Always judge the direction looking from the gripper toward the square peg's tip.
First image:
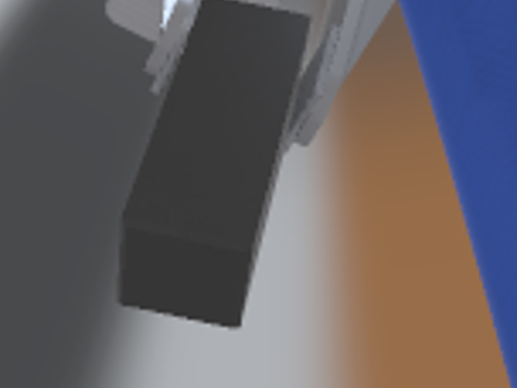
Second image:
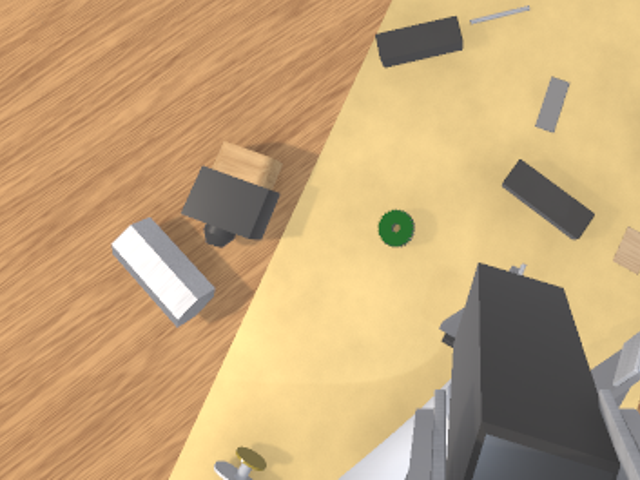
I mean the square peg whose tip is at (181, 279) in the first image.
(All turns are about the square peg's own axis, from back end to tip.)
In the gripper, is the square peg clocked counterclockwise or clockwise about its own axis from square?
Clockwise
